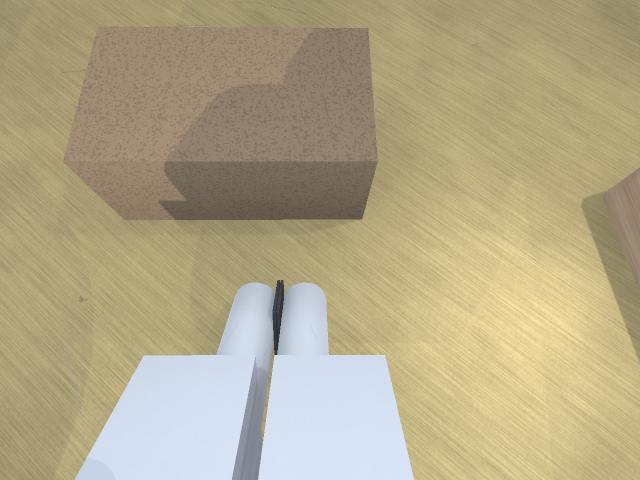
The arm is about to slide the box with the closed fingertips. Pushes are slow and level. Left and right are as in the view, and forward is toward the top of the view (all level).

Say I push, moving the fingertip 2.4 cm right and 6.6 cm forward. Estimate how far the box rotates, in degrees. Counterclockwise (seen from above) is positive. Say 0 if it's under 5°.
40

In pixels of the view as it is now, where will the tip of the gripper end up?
(352, 125)

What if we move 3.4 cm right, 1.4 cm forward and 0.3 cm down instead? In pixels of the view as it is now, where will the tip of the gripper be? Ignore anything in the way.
(385, 262)
